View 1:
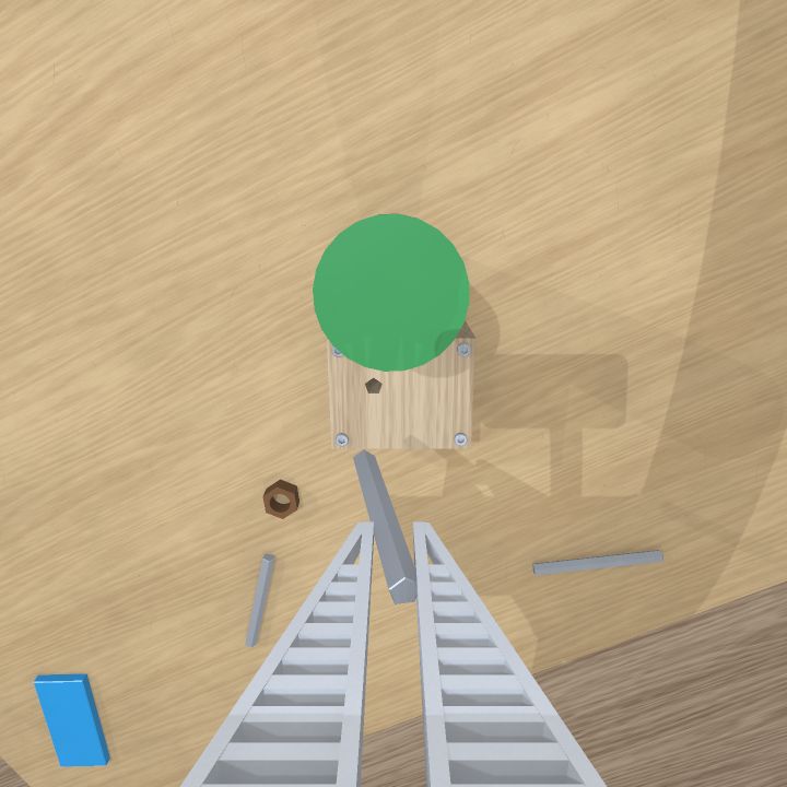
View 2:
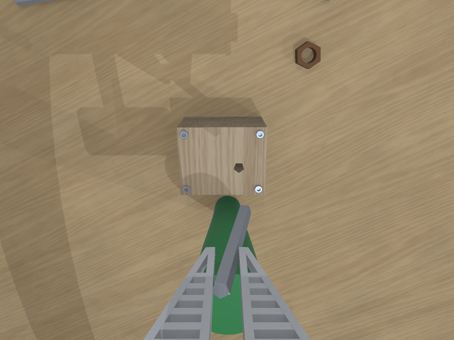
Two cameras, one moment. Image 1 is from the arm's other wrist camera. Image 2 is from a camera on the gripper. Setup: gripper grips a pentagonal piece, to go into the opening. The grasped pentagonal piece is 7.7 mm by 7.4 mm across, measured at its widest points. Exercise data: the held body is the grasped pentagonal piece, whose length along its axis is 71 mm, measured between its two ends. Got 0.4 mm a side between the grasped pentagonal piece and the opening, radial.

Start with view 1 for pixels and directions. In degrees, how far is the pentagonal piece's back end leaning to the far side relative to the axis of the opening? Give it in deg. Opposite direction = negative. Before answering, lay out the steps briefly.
Tip at [363, 459]
50 mm back along its center line: [388, 540]
If it were straight, that would be at [354, 542]
The difference has a component of 4.0 px to the near side
At about 3.22 px/mm, that's 4.0 / 3.22 = 1.2 mm
Its back end leans asin(1.2 / 50) = 1° that way, so its tip points to the far side
Answer: -1
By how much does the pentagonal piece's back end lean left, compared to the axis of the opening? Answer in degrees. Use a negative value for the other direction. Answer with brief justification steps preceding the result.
Tip at [363, 459]
50 mm back along its center line: [388, 540]
If it were straight, that would be at [354, 542]
The difference has a component of 34.0 px right
At about 3.75 px/mm, that's 34.0 / 3.75 = 9.1 mm
Its back end leans asin(9.1 / 50) = 10° that way, so its tip points left
Answer: -10
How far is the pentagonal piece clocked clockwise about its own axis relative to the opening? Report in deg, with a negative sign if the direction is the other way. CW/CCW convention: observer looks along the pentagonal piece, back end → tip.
0
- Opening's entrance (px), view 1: [373, 386]
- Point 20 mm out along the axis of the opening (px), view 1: [372, 400]
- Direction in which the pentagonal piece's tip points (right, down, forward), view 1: [-0.18, -0.32, 0.93]
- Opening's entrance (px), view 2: [238, 167]
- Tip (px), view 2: [244, 210]
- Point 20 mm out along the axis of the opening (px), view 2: [239, 176]
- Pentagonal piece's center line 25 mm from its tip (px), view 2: [238, 231]
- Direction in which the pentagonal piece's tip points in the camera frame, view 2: [0.18, -0.32, 0.93]
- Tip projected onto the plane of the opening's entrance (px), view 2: [239, 166]
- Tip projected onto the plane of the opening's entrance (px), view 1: [372, 387]
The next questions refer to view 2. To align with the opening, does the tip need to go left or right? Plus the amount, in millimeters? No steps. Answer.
0.8 mm left
